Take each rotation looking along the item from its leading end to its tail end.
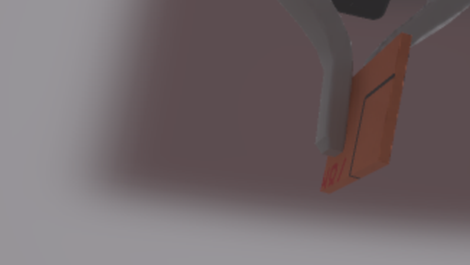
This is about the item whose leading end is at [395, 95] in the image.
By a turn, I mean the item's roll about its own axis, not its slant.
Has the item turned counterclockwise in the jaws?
No
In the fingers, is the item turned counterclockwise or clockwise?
Clockwise
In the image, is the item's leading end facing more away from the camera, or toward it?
Toward
